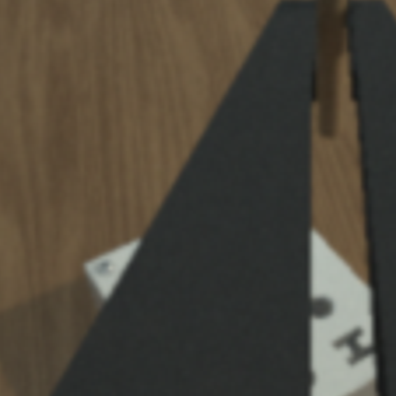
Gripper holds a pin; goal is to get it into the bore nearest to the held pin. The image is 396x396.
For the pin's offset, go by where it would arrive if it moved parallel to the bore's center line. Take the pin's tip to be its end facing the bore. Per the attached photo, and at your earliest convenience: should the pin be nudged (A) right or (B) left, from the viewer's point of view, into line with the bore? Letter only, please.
B
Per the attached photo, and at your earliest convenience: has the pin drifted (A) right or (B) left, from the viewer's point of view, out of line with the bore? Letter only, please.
A
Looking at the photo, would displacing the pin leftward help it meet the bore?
Yes
